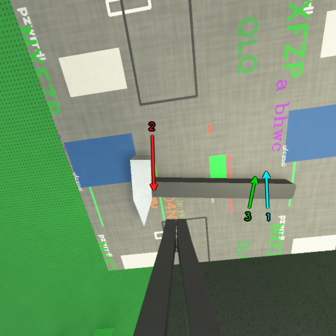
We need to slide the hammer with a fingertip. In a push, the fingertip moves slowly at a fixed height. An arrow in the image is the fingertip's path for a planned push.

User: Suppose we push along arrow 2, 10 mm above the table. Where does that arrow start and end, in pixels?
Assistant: From (152, 135) to (153, 189)

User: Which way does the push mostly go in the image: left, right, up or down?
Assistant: down

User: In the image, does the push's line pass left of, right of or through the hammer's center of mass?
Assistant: Through it

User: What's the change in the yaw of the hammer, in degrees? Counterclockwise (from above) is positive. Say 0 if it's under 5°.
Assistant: 0
